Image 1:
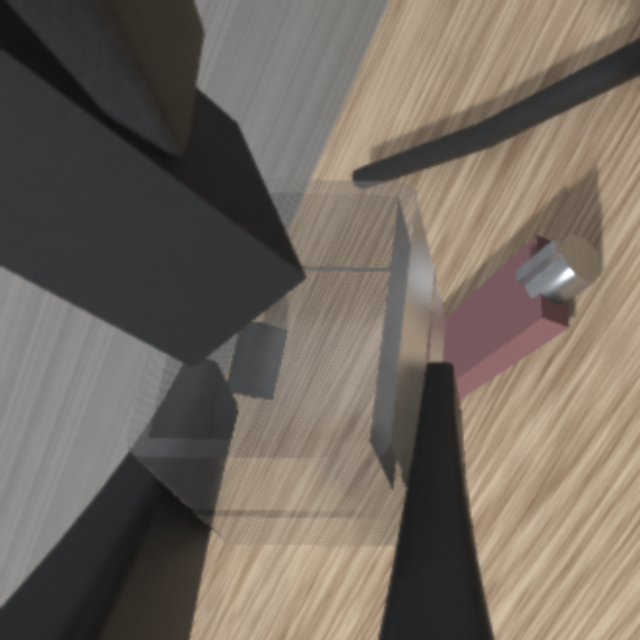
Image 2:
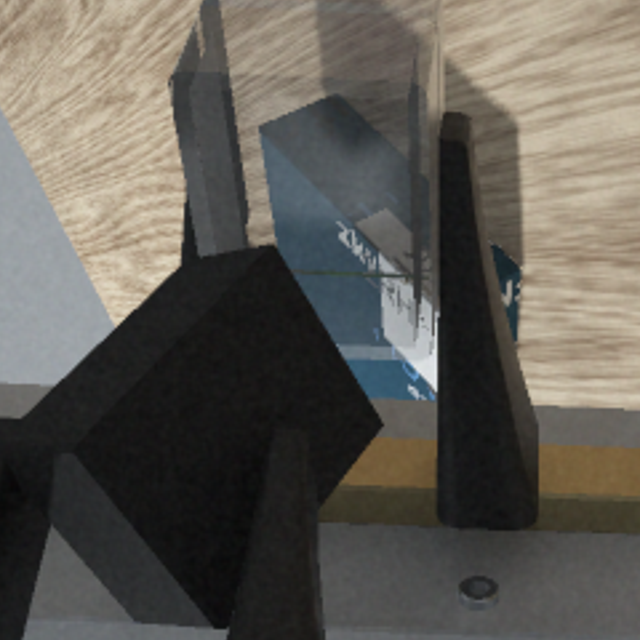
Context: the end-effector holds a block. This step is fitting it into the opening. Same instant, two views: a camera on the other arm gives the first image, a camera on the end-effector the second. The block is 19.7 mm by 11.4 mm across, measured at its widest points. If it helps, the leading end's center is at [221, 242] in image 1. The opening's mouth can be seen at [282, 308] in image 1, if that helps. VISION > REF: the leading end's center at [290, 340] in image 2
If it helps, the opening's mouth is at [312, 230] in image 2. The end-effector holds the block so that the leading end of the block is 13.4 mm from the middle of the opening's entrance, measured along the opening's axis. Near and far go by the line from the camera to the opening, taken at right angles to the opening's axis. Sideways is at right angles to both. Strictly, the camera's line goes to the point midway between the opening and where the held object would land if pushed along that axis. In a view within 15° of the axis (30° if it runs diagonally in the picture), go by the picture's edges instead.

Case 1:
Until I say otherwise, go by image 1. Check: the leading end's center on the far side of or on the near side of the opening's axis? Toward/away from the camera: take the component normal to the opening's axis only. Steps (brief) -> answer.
Image 1: leading end at [221, 242], opening at [282, 308]
Image 2: leading end at [290, 340], opening at [312, 230]
Let g be the gap along the axis, d the offset away from image 1's camera, and s the offset to the right in image 1
s ≈ -1.9 mm
In image 1 it looks 6.5 mm out along the axis: 0.61 g + 0.79 d + 0.01 s = 6.5
In image 2 it looks 10.0 mm out along the axis: 0.57 g - 0.57 d - 0.59 s = 10.0
Solving: g = 13.4 mm, d = -2.1 mm
So: Near side
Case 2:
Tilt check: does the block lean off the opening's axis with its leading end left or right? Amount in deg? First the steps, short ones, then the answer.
Leading end at [221, 242]
10 mm back along its center line: [114, 166]
If it were straight, that would be at [170, 151]
The difference has a component of 58.4 px left
At about 15.0 px/mm, that's 58.4 / 15.0 = 3.9 mm
Its tail end leans asin(3.9 / 10) = 23° that way, so its leading end points right
So: 23° right
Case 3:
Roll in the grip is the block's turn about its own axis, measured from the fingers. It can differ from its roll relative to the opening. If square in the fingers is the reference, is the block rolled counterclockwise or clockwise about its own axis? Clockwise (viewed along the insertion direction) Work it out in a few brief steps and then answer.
Across its leading end, its midline runs from [173, 281] to [269, 203]
Square in the fingers, that would run from [172, 256] to [272, 228]
So it's rolled about 29° counterclockwise
So: Counterclockwise
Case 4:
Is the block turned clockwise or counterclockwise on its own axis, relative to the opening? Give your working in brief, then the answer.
Across its leading end, its midline runs from [173, 281] to [269, 203]
Matched to the opening, that would run from [172, 256] to [272, 227]
So it's rolled about 28° counterclockwise
So: Counterclockwise
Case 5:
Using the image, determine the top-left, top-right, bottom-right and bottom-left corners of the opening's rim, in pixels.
[204, 190], [398, 195], [369, 441], [147, 438]
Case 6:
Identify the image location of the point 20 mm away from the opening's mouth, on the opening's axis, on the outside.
[203, 156]
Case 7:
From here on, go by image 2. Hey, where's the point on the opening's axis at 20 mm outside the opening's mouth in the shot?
[282, 362]
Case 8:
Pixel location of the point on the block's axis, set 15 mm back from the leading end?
[194, 447]
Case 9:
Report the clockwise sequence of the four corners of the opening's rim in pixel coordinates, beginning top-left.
[188, 90], [407, 100], [415, 347], [231, 340]
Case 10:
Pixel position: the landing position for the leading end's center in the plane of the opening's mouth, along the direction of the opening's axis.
[309, 254]
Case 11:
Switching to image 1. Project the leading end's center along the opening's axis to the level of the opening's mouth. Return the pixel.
[272, 333]
